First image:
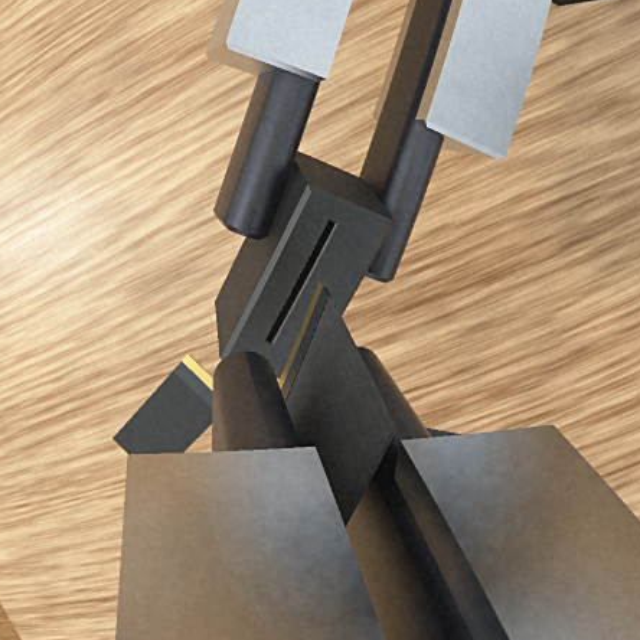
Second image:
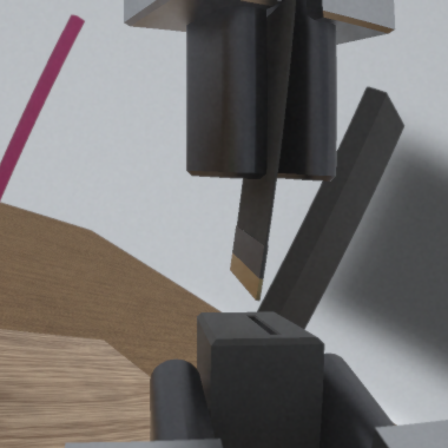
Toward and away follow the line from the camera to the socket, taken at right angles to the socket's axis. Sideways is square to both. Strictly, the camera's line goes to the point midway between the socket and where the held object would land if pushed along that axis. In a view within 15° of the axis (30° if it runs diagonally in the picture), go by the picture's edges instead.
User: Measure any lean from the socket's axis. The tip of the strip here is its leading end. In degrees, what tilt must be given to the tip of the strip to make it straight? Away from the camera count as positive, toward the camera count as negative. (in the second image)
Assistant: -8°
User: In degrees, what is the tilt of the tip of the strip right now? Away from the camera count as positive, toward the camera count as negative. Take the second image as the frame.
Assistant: +8°
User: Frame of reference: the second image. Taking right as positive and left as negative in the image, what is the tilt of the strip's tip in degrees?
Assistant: -9°
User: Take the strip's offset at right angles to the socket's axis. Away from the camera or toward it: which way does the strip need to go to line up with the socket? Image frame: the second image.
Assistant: toward
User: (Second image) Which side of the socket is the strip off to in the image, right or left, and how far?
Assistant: Left, 4 mm
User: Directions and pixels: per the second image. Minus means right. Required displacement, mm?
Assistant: -4 mm
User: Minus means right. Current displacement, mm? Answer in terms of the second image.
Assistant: 4 mm
